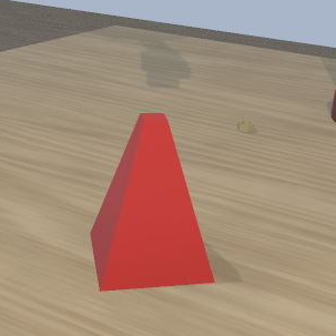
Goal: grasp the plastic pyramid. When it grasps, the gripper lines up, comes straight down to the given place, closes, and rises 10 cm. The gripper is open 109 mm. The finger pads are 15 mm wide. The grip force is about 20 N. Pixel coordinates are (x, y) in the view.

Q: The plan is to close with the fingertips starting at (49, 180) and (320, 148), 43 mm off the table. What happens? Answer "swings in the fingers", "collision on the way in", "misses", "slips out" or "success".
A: success
